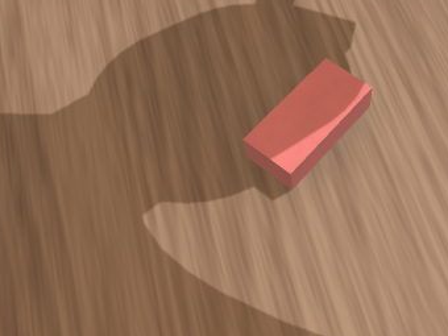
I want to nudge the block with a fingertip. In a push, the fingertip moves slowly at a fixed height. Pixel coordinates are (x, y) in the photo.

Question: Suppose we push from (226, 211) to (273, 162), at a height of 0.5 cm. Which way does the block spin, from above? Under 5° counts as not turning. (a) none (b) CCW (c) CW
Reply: a
